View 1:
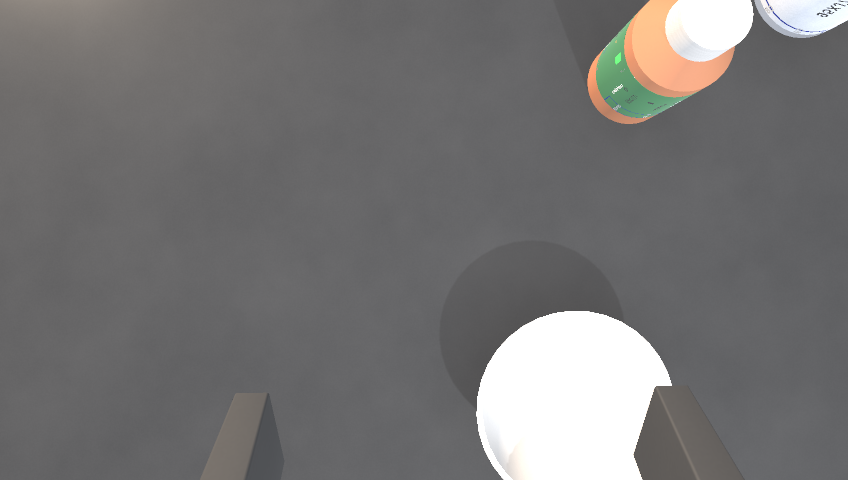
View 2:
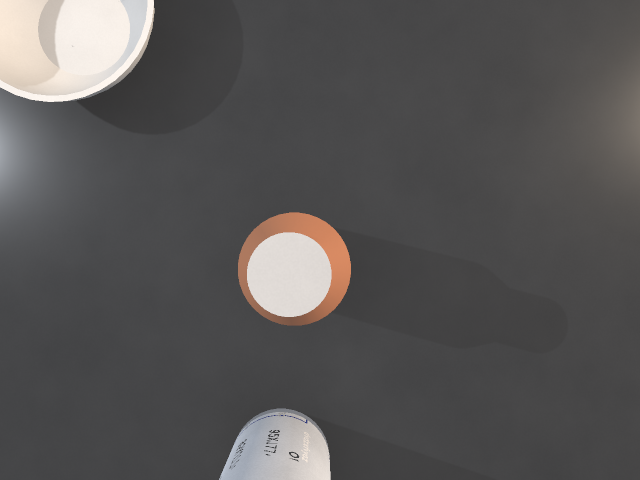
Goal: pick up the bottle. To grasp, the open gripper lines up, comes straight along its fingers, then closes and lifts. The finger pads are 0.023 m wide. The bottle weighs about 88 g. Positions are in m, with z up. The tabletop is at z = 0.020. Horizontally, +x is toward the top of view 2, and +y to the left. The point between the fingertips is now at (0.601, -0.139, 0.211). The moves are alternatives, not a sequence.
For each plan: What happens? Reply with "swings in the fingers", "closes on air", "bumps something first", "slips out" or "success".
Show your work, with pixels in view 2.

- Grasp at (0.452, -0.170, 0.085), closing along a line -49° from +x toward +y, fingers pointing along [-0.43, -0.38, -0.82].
Open fingertips: (186, 307) and (332, 180)
Their height above the table: 0.065 m
Way in: clear.
The fingers overlap it by 0.011 m from their tips.
They meet a corner or a slope.
That's too steep for friction to hold.
Answer: slips out

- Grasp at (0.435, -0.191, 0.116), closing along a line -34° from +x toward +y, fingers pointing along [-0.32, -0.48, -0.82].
Open fingertips: (244, 395) and (376, 196)
Their height above the table: 0.096 m
Way in: clear.
The fingers overlap it by 0.004 m from their tips.
Width at the pads: 0.027 m
Once gripped, the pads press on it head-on.
Weight: about 88 g
Center of mass: (297, 265)
The pads can hold that.
Answer: success

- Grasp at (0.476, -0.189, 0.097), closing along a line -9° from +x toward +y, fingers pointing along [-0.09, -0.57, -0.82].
Open fingertips: (289, 281) and (323, 75)
Their height above the table: 0.077 m
Way in: a finger hits the bottle at (248, 280).
Answer: bumps something first
